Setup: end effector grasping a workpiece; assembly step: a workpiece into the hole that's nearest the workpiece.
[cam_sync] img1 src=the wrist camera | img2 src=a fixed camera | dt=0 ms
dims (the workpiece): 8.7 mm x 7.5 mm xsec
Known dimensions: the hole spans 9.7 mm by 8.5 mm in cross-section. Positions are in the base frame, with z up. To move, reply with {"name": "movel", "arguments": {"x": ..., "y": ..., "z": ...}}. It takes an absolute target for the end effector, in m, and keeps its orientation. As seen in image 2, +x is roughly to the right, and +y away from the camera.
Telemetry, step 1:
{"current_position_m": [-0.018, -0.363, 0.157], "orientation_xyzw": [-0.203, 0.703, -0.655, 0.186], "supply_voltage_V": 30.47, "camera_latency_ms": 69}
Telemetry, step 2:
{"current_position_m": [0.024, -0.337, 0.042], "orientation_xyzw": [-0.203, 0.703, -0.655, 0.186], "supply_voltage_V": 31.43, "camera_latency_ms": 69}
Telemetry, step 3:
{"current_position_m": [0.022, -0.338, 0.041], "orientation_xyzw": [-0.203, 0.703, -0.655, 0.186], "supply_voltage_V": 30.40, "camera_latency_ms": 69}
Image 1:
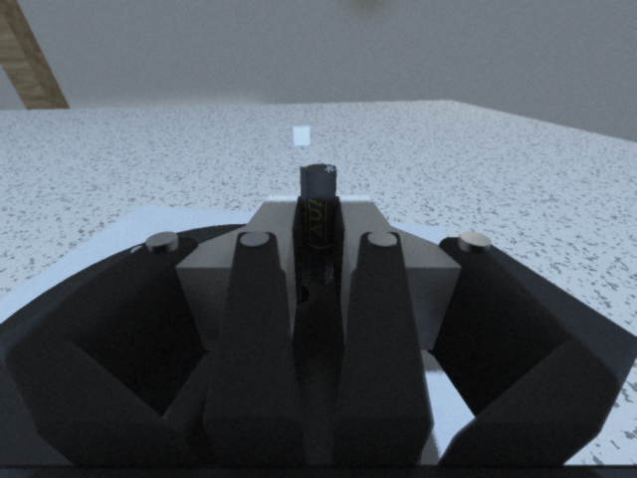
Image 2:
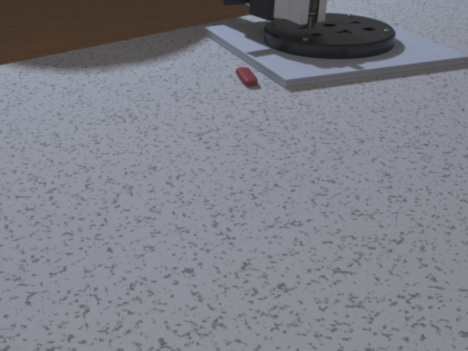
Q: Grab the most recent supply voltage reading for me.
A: 30.40 V

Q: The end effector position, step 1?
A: [-0.018, -0.363, 0.157]
